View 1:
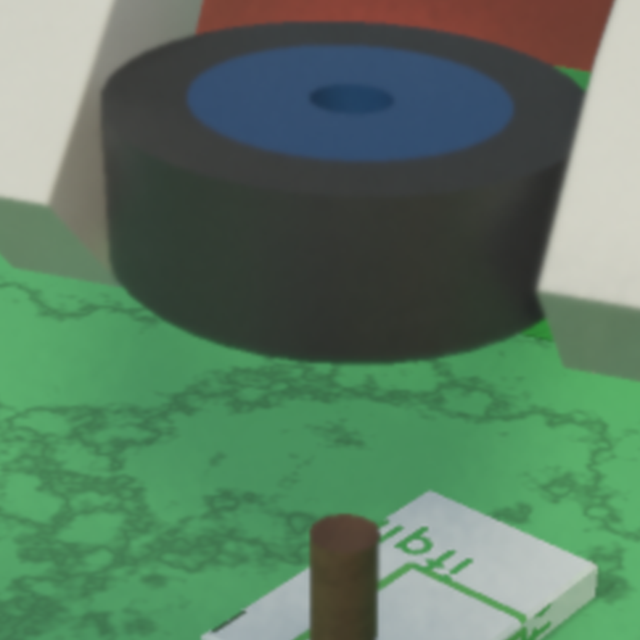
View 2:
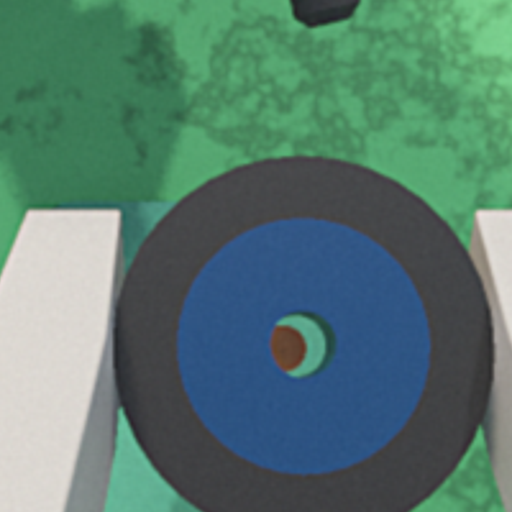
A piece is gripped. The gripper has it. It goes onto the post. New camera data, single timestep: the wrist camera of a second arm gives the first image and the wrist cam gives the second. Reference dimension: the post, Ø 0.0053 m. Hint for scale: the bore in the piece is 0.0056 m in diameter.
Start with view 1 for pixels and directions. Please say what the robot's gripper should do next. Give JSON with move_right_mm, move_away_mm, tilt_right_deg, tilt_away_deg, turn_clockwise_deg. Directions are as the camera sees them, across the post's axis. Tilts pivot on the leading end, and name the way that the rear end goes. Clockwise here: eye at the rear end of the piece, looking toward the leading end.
{"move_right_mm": 0.0, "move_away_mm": 0.0, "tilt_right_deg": 0, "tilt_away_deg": 0, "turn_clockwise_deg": 0}
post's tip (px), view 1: (344, 532)
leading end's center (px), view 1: (349, 259)
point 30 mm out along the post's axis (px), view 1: (350, 159)
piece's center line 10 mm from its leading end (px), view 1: (351, 122)
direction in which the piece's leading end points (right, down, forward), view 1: [-0.07, 0.85, 0.52]
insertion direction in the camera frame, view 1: [-0.07, 0.85, 0.52]
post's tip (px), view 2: (283, 348)
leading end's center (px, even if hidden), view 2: (295, 345)
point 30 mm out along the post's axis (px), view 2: (300, 344)
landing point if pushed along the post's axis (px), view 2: (283, 348)
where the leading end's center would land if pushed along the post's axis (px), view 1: (344, 532)

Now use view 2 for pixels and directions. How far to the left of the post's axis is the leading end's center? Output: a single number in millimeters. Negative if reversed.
0.0
